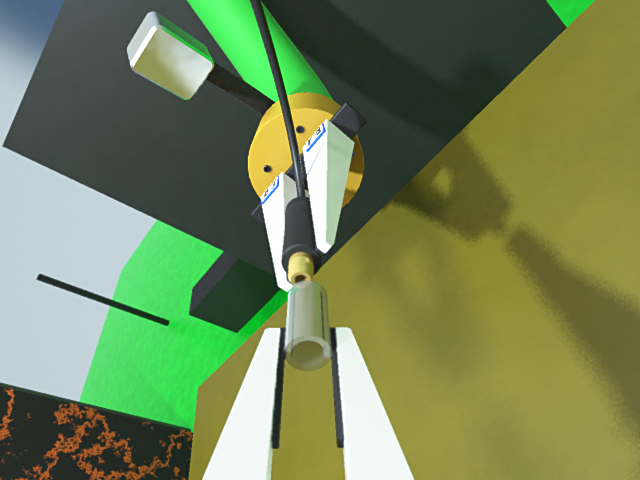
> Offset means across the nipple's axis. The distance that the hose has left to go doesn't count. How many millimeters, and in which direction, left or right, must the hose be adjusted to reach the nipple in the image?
2.8 mm, left
